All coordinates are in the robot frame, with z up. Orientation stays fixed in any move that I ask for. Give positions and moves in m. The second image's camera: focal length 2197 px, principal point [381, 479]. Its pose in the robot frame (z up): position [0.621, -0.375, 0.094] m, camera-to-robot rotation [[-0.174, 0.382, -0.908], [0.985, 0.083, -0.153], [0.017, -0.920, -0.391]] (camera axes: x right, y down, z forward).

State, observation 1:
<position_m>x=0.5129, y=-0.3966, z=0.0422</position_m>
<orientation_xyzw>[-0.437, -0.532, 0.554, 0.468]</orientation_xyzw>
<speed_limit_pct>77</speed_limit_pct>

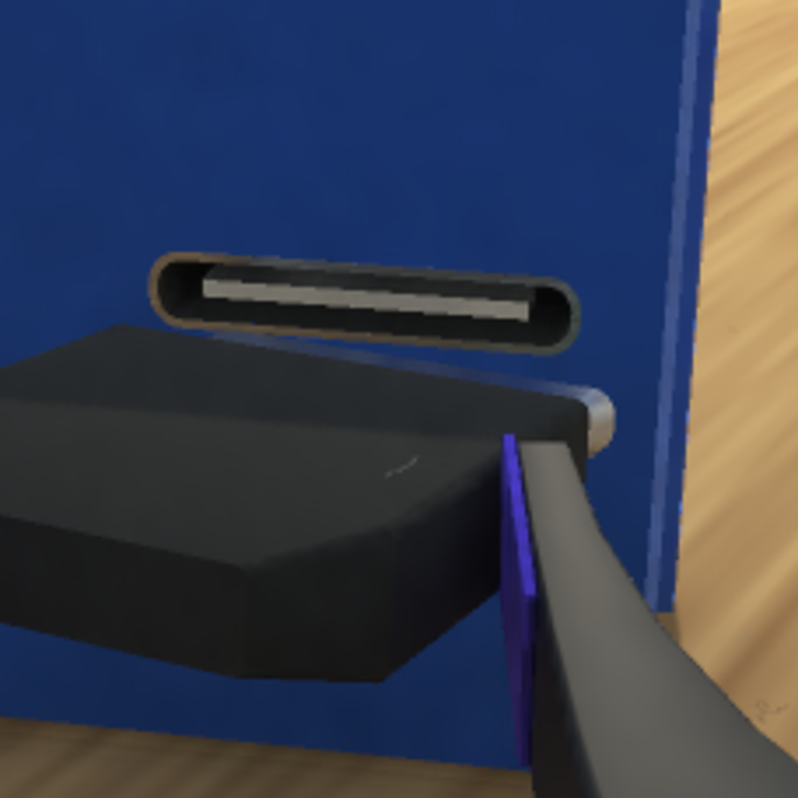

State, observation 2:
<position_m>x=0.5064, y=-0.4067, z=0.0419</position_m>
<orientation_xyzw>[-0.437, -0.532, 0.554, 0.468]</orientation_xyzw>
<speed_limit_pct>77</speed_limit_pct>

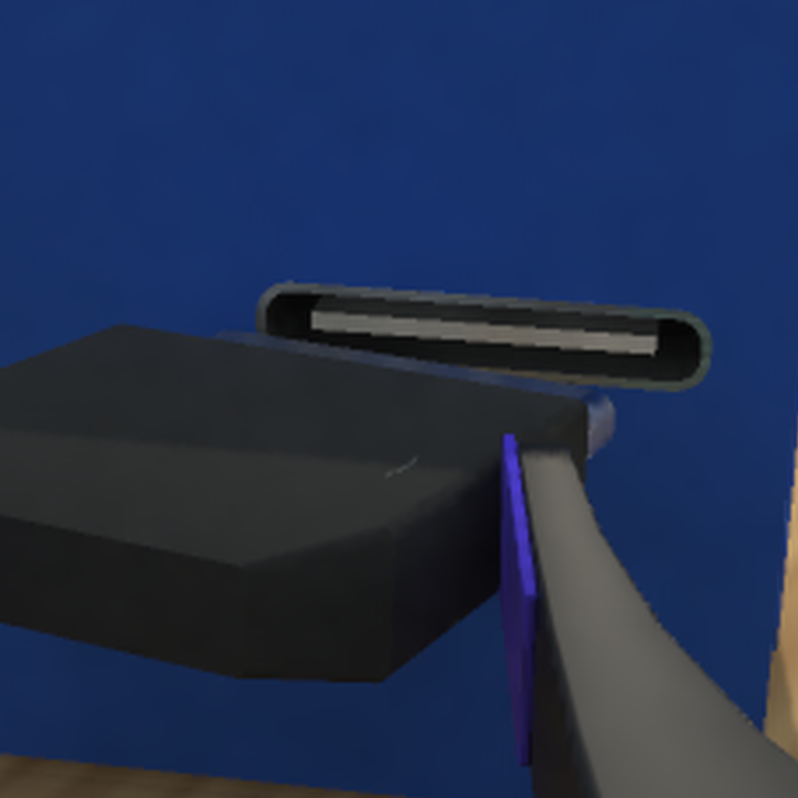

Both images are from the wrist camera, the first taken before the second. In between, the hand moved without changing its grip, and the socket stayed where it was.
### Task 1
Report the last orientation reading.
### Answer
[-0.437, -0.532, 0.554, 0.468]
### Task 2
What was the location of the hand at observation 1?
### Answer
x=0.5129, y=-0.3966, z=0.0422
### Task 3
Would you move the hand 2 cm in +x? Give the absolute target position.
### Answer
x=0.5264, y=-0.4067, z=0.0419
